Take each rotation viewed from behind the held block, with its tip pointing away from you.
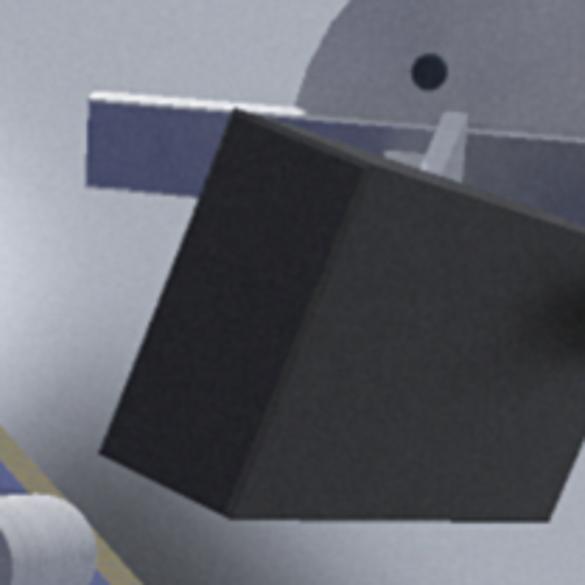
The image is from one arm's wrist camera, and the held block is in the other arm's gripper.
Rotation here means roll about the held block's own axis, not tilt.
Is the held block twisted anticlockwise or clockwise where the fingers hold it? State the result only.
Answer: anticlockwise
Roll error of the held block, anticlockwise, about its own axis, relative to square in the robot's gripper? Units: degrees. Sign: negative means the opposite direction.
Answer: 18
